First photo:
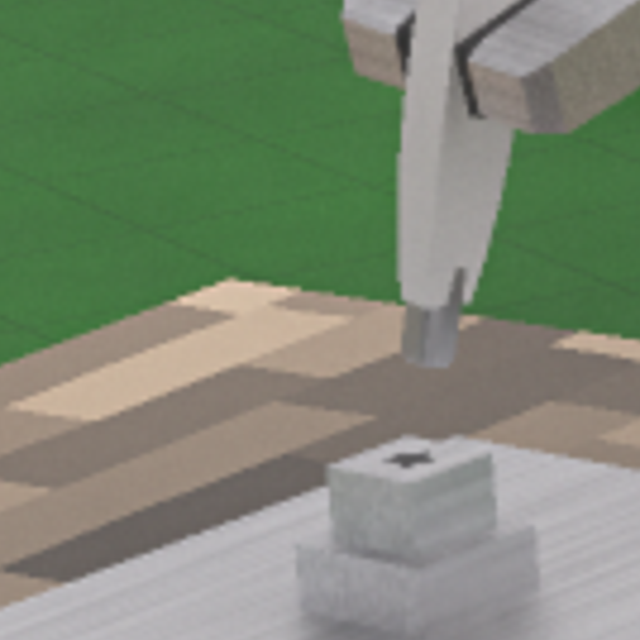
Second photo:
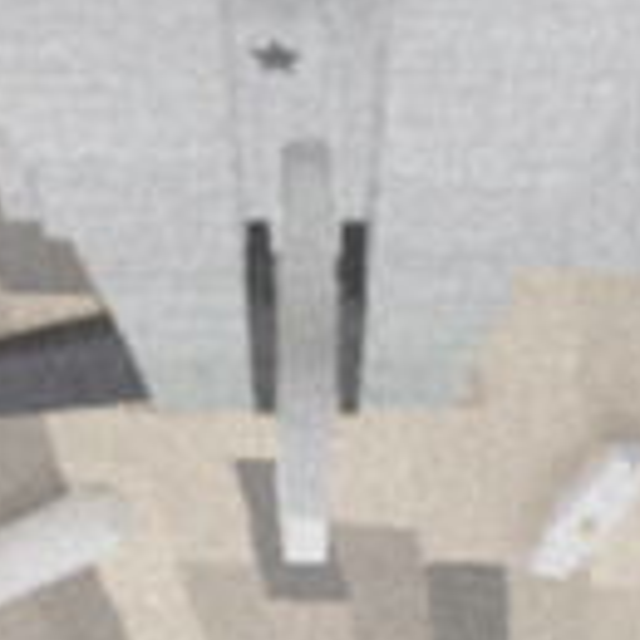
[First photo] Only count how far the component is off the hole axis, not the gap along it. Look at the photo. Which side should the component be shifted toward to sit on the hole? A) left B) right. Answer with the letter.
A
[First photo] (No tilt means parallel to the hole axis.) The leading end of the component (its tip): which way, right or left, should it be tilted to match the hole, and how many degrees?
Right, 11°
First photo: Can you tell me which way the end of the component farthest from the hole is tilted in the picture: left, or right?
Right
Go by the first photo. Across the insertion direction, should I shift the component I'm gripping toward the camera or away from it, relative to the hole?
I should shift it away from the camera.
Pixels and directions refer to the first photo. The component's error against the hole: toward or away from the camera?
Toward
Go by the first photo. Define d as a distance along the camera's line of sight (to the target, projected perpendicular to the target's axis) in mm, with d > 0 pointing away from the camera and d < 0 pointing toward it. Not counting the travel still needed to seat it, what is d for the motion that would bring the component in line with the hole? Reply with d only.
3
